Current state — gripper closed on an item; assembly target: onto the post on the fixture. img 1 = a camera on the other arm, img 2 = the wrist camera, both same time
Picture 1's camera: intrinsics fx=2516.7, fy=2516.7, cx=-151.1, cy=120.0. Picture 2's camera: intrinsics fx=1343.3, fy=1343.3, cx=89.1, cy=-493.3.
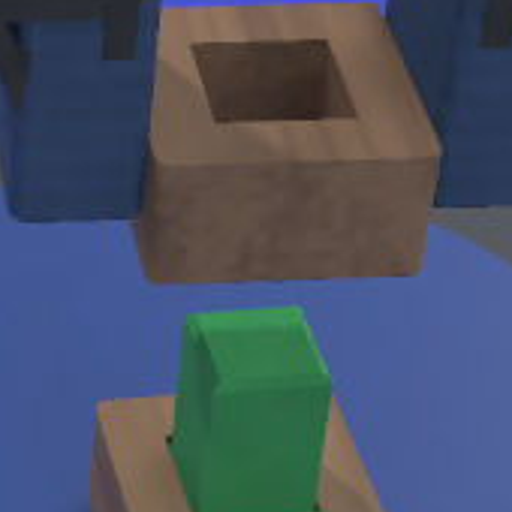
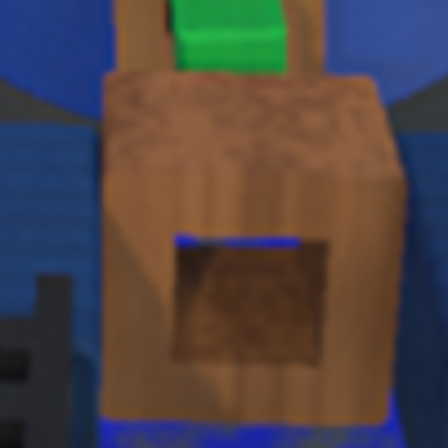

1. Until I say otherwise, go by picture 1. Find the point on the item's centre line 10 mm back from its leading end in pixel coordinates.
(269, 98)

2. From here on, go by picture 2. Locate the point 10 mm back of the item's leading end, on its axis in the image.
(246, 282)

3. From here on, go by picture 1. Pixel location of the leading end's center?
(257, 199)

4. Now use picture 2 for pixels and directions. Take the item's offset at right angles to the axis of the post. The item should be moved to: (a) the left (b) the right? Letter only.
b

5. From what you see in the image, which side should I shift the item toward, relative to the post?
The right

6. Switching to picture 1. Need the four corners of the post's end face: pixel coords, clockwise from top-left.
(195, 313), (294, 306), (322, 371), (220, 380)

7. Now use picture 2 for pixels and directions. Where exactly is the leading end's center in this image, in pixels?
(233, 187)

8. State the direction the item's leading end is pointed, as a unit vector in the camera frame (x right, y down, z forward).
[0.01, -0.23, 0.97]

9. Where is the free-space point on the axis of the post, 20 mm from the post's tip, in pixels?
(256, 245)

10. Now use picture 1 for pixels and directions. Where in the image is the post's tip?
(258, 342)

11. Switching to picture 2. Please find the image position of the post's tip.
(233, 82)

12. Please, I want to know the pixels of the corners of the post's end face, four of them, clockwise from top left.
(184, 43), (279, 40), (280, 121), (187, 124)

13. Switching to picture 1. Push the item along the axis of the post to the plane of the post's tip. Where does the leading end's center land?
(240, 336)

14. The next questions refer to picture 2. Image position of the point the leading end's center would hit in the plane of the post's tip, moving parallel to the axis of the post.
(219, 74)

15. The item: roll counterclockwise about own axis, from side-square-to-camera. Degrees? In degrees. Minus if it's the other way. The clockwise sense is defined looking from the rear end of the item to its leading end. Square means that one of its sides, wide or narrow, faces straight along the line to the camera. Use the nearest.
-9

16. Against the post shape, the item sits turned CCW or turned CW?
CW

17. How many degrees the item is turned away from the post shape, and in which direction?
4° clockwise

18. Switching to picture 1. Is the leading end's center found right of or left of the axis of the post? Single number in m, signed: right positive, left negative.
-0.0015
